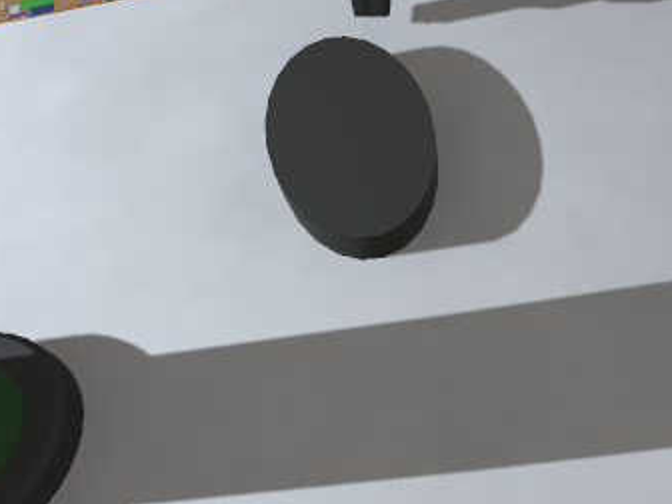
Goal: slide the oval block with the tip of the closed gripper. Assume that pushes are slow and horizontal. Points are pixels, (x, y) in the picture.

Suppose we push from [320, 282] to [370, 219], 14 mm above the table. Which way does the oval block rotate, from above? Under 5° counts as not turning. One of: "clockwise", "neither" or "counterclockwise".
counterclockwise

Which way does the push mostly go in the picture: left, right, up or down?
up
